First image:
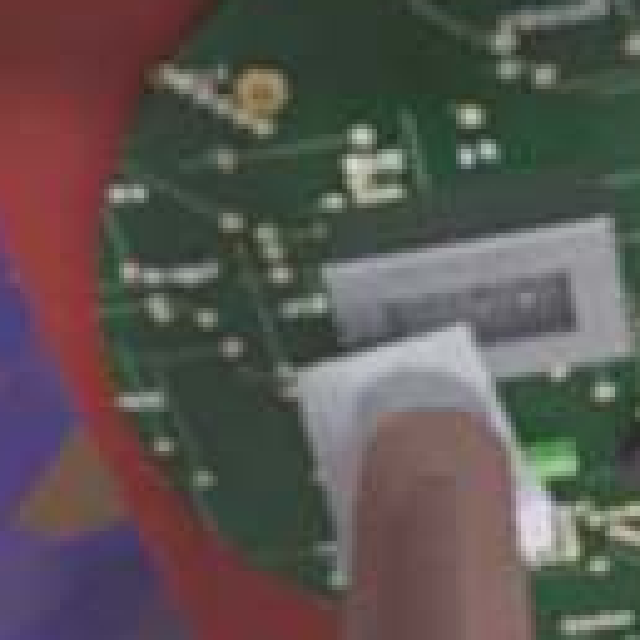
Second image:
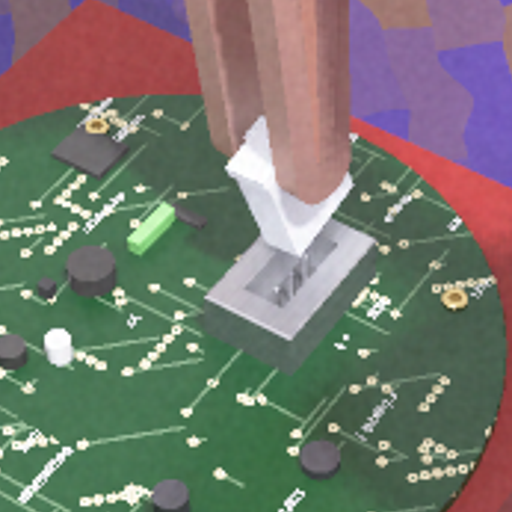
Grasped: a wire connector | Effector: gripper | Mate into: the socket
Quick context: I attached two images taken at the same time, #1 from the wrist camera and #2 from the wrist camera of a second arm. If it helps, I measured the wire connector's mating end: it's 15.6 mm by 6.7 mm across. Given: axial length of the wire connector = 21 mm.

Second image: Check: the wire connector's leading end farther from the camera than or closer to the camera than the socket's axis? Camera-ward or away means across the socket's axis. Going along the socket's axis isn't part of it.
farther
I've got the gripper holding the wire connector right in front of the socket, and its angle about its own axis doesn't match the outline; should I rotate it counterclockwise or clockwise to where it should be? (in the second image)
Rotate it 3° counterclockwise.
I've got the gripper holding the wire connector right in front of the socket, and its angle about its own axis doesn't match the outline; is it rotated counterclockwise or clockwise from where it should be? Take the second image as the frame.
It's rotated 3° clockwise from where it should be.
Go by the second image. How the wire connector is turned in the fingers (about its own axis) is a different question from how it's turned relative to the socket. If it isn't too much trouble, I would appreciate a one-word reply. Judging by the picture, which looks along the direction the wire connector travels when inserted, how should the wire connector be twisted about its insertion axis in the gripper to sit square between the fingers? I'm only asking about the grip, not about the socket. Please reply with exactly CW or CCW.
CW
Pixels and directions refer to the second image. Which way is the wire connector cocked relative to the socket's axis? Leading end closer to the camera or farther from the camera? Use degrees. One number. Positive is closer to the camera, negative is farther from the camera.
-6
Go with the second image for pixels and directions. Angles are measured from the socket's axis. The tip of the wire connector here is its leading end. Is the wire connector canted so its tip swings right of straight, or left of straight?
Right
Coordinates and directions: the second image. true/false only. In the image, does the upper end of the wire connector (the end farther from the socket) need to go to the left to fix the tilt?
false
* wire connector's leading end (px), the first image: [385, 370]
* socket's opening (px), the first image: [481, 317]
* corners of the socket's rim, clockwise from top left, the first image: [382, 301], [567, 270], [579, 331], [400, 361]
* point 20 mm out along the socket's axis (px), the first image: [494, 483]
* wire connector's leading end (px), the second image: [310, 215]
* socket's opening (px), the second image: [291, 266]
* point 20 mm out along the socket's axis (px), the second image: [289, 176]
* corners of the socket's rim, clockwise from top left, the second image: [300, 225], [338, 244], [282, 308], [243, 289]
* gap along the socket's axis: 2.3 mm
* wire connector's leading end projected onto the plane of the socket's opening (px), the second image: [310, 224]
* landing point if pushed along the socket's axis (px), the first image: [385, 353]
